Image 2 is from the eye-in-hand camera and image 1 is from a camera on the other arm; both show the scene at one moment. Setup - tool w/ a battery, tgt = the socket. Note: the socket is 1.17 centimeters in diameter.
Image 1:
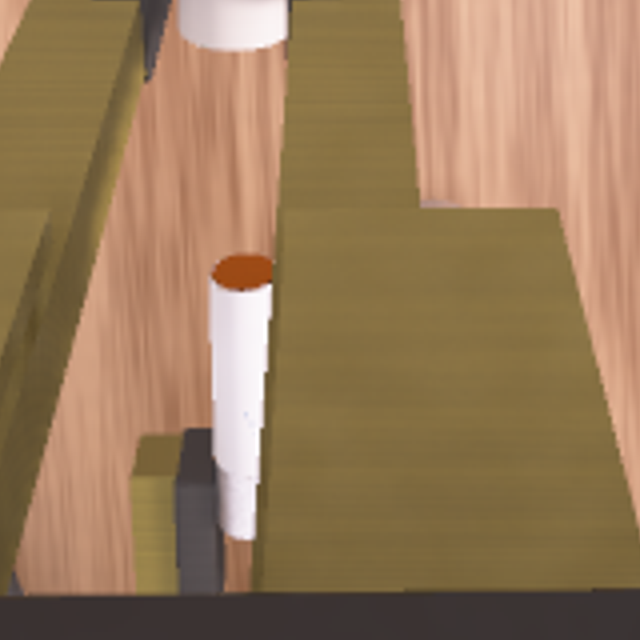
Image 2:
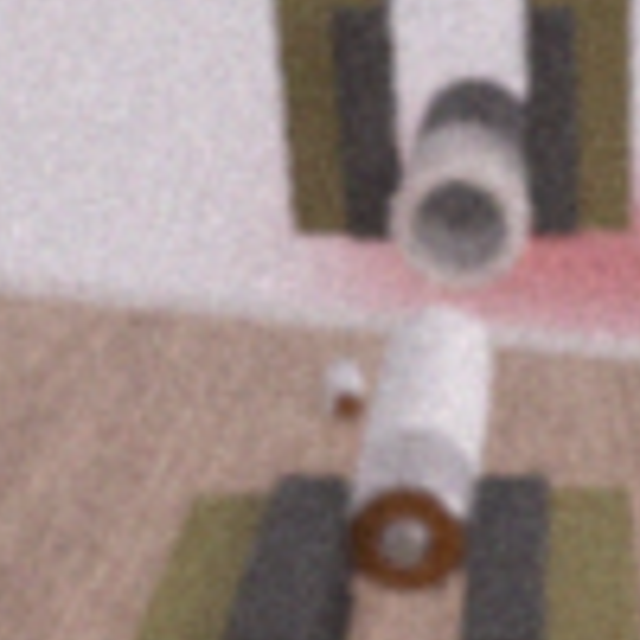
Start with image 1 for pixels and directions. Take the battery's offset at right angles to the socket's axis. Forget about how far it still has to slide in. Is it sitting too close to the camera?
No

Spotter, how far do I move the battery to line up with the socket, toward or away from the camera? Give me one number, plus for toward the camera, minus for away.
+1.8 mm

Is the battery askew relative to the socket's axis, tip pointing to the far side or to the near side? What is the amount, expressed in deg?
0 deg
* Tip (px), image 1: [244, 271]
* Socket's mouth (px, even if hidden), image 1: [237, 28]
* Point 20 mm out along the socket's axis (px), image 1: [240, 158]
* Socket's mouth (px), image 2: [458, 227]
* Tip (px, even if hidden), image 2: [438, 355]
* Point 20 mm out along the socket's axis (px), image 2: [449, 279]
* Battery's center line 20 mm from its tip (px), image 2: [425, 429]
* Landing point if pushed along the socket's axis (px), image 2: [458, 242]
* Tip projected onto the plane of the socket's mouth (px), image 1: [237, 23]
